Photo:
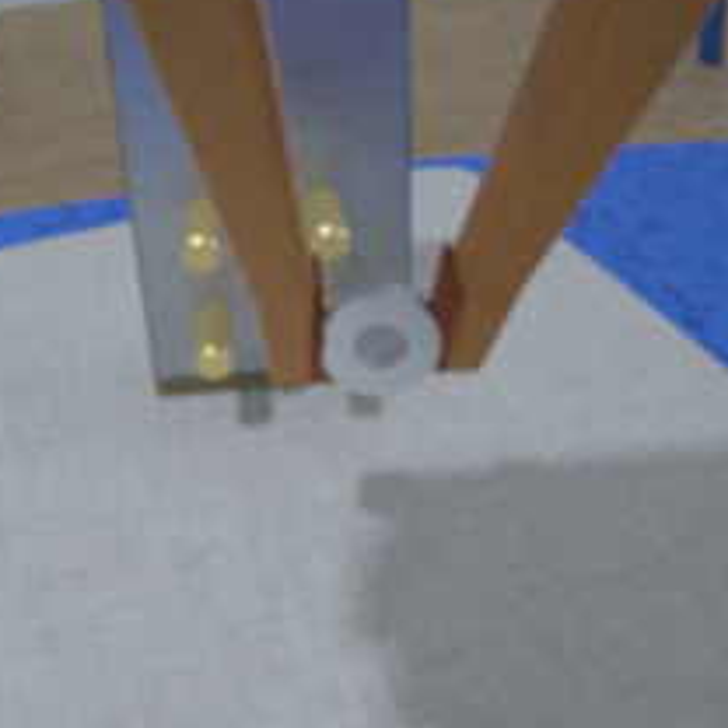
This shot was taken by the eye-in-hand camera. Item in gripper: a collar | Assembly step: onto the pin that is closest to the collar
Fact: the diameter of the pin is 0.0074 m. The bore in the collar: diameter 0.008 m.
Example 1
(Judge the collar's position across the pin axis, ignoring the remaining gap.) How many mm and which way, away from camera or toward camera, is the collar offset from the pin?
2.0 mm toward the camera.
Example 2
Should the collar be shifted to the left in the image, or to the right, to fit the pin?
It should be shifted to the left.
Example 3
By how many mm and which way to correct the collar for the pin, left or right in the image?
3.9 mm left
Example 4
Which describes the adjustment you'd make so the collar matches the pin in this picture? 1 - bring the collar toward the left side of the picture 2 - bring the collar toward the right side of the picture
1
